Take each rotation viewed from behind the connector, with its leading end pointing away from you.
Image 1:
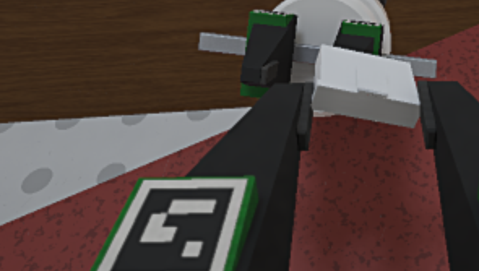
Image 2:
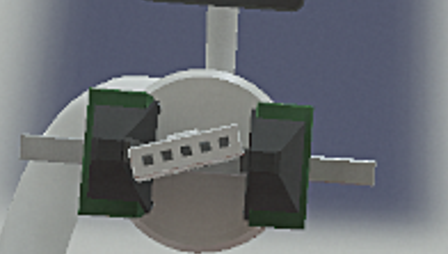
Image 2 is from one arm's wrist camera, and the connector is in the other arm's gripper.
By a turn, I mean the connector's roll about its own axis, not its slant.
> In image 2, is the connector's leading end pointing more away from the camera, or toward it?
toward
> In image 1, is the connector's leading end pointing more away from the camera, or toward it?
away
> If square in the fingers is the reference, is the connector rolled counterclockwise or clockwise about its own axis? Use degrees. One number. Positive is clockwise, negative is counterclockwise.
18
